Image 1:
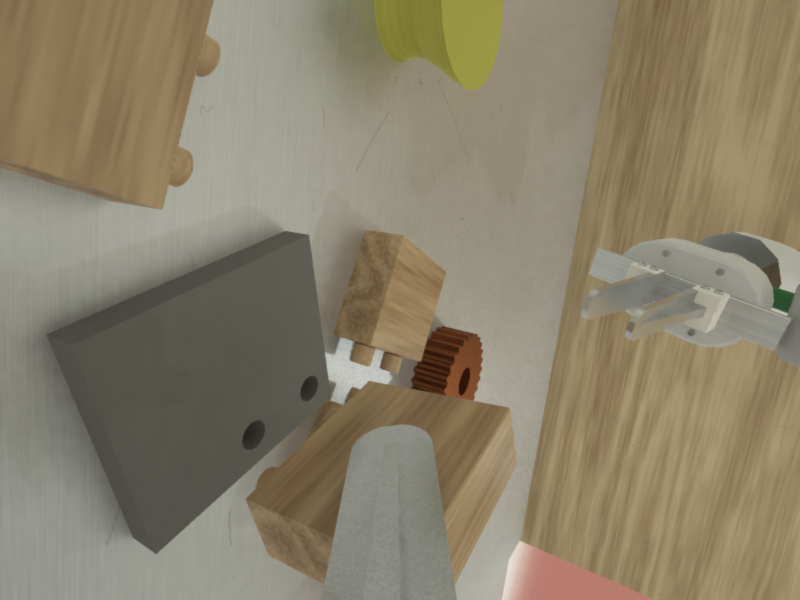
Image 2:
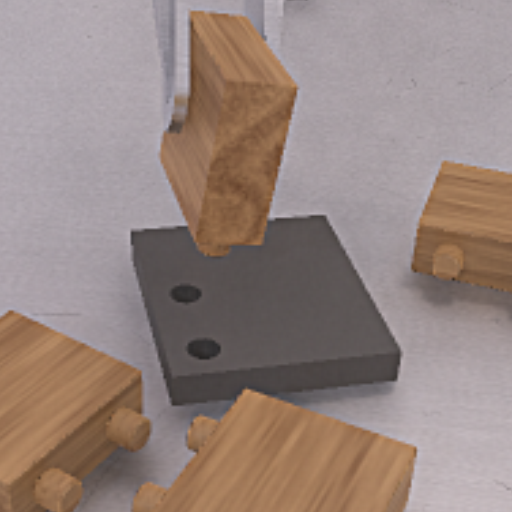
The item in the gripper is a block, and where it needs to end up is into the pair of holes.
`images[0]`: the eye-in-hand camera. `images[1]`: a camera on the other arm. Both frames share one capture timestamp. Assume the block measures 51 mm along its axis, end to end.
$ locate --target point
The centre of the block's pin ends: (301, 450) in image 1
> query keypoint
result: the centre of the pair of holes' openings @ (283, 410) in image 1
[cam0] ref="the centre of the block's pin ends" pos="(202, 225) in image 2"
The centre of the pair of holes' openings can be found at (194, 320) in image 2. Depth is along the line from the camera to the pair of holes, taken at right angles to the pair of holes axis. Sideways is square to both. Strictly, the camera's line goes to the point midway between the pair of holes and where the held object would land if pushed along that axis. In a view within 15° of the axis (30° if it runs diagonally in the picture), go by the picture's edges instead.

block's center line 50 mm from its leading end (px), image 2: (236, 48)
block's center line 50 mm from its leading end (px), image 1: (470, 505)
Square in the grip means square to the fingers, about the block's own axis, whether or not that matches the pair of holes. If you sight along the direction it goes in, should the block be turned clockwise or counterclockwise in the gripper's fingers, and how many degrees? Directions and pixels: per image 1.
Clockwise, 5.5 degrees
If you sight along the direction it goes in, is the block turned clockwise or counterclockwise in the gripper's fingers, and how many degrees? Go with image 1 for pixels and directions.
Counterclockwise, 5.5 degrees
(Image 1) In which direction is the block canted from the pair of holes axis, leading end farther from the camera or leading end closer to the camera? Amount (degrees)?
farther, 7.9°
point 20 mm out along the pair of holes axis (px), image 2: (195, 258)
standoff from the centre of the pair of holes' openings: 21 mm
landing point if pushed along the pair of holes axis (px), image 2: (200, 289)
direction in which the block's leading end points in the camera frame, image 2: [-0.18, 0.84, 0.52]
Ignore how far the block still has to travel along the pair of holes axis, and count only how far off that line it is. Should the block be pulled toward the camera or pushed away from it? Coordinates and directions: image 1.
pushed
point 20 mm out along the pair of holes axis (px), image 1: (333, 430)
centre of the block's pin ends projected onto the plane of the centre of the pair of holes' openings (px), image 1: (246, 426)
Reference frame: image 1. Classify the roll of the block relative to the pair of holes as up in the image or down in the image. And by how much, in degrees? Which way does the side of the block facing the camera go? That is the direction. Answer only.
down, 1.2°
